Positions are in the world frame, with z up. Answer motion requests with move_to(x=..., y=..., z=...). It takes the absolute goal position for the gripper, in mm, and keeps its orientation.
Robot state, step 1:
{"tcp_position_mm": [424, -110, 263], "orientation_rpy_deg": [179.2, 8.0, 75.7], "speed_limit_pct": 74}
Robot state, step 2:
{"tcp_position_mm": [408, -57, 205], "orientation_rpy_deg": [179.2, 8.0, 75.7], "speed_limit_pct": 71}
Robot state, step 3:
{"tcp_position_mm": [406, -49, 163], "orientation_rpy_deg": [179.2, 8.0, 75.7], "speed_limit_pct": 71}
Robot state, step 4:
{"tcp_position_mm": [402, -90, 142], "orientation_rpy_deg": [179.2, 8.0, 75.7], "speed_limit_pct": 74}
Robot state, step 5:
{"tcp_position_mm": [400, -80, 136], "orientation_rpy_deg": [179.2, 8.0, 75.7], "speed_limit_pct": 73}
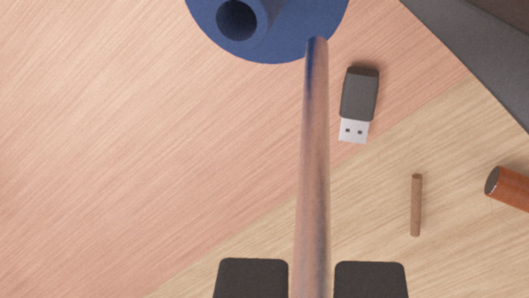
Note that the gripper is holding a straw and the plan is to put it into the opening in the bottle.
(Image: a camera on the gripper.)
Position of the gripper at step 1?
[424, -110, 263]
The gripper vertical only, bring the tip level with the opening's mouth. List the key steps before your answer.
Now at [400, -80, 136]
Move by [0, 0, -2]
x: 400 + 0 = 400
y: -80 + 0 = -80
z: 136 - 2 = 134
Answer: move_to(x=400, y=-80, z=134)
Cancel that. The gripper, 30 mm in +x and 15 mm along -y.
move_to(x=430, y=-95, z=136)
